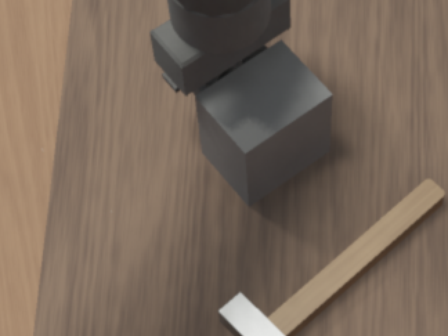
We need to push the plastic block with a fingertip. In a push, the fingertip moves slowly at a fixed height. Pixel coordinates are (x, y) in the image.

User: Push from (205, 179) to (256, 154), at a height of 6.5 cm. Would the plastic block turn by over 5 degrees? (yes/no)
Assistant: yes
